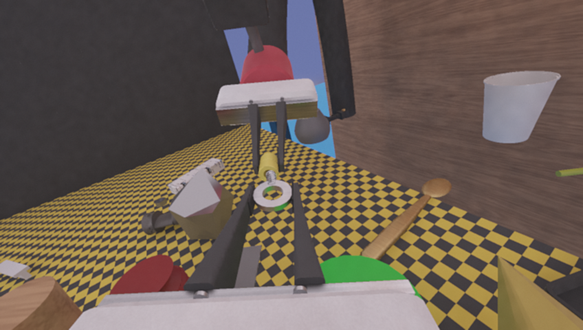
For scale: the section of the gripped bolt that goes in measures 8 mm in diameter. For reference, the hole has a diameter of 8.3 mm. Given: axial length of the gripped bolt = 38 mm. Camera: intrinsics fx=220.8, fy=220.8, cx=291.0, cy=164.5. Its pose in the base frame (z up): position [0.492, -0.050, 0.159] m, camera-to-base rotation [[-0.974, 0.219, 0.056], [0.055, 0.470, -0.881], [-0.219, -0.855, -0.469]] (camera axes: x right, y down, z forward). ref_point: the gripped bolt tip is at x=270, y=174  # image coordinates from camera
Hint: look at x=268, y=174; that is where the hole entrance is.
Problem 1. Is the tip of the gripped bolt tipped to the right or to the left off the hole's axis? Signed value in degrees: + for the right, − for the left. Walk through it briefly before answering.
Tip at x=270, y=174
30 mm back along its center line: x=273, y=201
If it were straight, that would be at x=269, y=197
The difference has a component of 3.9 px to the right
At about 1.48 px/mm, that's 3.9 / 1.48 = 2.6 mm
Its back end leans asin(2.6 / 30) = 5° that way, so its tip points to the left
Answer: -5
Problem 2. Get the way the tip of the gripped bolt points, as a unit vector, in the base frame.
[0.06, -0.99, 0.15]
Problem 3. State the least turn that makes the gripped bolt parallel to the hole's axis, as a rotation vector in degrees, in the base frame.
[7, 0, -3]
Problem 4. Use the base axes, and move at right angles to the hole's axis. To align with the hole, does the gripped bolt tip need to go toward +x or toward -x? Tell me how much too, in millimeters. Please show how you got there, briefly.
Move to the right ≈ -1.9 mm, along [-0.95, -0.01, -0.30]
Move away from the viewer ≈ 3.7 mm, along [0.30, -0.02, -0.95]
x: -1.9 × -0.95 + 3.7 × 0.3 = 2.9 mm
Answer: +x, 2.9 mm
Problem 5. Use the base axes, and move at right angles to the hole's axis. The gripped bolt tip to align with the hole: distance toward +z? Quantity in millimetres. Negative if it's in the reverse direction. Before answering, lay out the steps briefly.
Move to the right ≈ -1.9 mm, along [-0.95, -0.01, -0.30]
Move away from the viewer ≈ 3.7 mm, along [0.30, -0.02, -0.95]
z: -1.9 × -0.3 + 3.7 × -0.95 = -2.9 mm
Answer: -2.9
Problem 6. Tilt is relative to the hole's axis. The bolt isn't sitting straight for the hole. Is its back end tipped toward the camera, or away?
Away
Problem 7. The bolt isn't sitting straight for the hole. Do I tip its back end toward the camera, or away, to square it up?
Toward
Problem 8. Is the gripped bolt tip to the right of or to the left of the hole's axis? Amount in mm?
Right, 1.9 mm
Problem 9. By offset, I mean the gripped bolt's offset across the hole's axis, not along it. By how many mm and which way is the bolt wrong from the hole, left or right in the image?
1.9 mm right
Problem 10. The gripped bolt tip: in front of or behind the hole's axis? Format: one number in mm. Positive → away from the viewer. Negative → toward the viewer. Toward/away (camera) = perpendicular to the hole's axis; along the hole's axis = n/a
-3.7
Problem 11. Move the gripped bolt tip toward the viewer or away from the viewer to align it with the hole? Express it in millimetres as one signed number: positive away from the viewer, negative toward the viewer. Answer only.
3.7
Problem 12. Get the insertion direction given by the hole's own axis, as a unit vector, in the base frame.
[0.00, -1.00, 0.03]
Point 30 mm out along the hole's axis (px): x=267, y=196
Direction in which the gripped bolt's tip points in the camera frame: [-0.14, -0.58, 0.81]
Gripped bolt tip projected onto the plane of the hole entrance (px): x=271, y=170
